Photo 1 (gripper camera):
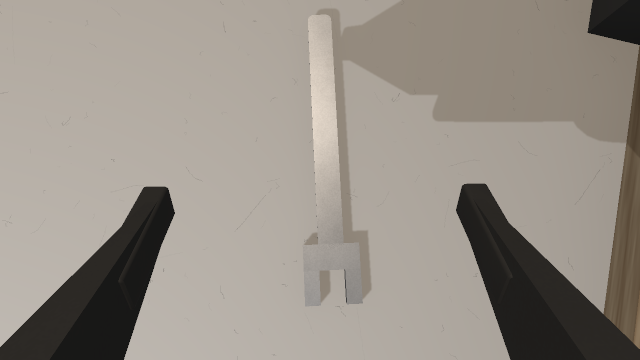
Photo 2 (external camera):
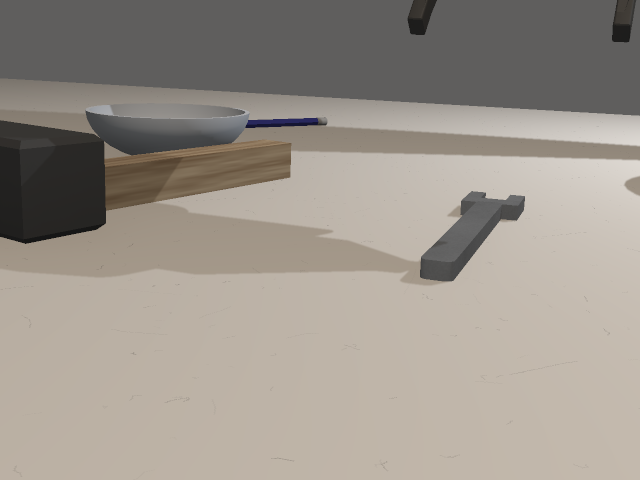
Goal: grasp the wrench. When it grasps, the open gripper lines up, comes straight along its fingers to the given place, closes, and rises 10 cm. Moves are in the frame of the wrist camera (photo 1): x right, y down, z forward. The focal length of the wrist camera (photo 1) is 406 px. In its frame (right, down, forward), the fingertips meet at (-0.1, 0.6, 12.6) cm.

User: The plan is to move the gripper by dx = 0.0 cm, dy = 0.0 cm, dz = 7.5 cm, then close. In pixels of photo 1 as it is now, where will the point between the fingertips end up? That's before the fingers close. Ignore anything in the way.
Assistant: (316, 192)

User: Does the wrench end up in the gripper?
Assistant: No
